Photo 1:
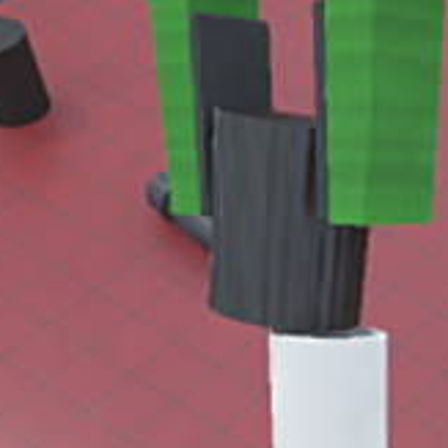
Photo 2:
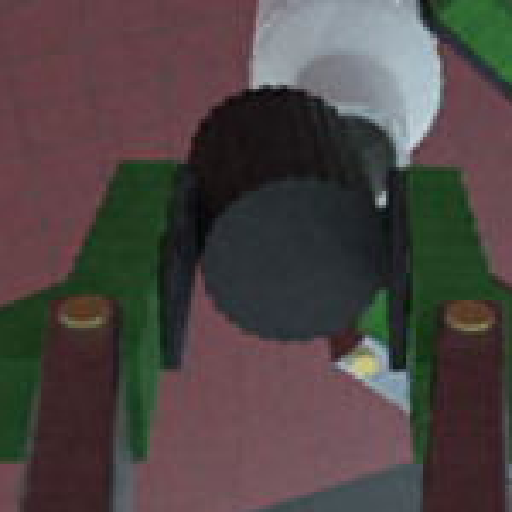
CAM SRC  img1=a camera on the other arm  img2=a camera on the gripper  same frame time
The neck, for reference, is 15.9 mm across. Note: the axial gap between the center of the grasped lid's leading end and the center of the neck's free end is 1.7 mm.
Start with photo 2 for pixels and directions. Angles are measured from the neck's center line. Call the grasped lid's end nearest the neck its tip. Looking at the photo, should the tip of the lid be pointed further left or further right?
It should be pointed further right.
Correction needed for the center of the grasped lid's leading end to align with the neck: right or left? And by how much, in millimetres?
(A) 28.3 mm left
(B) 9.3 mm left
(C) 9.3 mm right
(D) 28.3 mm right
C
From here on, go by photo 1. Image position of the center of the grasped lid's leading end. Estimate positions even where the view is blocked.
(285, 313)
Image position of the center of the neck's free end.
(327, 332)
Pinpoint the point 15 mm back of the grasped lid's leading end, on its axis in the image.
(292, 201)
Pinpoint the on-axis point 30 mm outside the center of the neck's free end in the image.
(322, 88)
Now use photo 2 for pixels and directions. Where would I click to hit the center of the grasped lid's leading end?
(273, 163)
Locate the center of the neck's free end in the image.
(346, 161)
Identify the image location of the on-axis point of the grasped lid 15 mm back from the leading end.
(287, 220)
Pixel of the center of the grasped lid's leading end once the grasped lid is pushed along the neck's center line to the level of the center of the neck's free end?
(273, 157)
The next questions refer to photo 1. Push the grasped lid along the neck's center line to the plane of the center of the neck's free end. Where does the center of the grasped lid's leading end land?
(285, 325)
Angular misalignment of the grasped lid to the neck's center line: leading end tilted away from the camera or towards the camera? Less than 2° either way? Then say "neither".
Away
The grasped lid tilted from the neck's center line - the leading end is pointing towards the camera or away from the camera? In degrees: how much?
Away, 6°
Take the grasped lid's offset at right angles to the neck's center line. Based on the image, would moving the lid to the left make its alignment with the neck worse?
Yes
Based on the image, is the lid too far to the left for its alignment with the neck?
Yes
